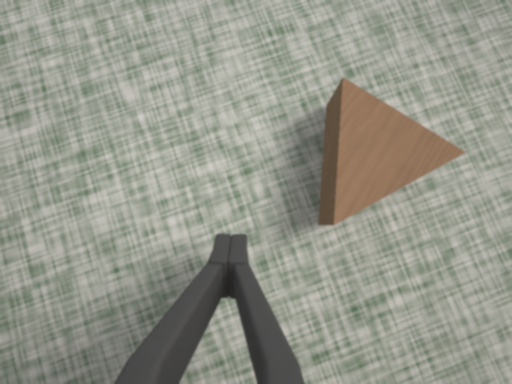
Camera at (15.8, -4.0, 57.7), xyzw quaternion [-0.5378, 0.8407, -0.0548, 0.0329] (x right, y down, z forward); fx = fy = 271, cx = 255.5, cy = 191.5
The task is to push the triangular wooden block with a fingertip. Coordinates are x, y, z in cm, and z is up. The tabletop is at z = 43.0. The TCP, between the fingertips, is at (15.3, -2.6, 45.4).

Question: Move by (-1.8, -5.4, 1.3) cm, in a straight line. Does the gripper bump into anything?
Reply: No
